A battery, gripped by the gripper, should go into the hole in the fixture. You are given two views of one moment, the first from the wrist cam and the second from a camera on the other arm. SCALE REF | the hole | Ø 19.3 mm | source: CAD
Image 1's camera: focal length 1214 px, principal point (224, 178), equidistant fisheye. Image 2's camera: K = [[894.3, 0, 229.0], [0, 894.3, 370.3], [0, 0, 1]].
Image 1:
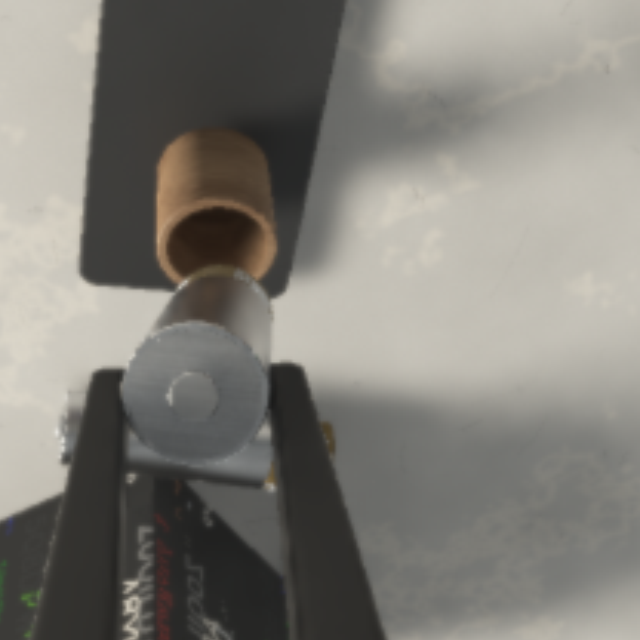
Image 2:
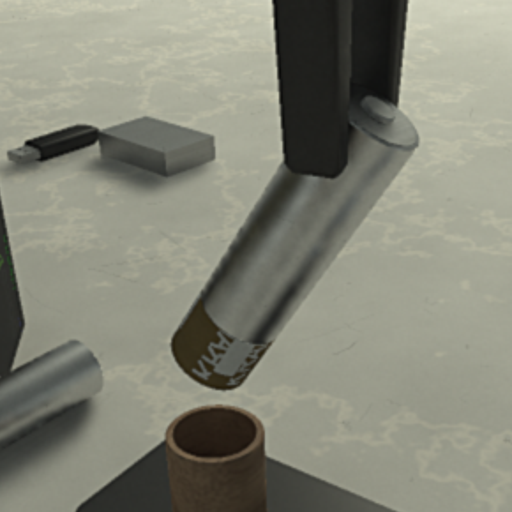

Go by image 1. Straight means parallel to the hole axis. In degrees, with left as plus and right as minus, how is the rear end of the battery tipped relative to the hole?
+3.3°

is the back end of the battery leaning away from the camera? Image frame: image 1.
no

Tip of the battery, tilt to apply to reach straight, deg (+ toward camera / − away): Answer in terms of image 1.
31.7°

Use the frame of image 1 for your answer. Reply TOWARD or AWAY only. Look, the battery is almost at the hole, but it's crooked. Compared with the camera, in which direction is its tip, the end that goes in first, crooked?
AWAY
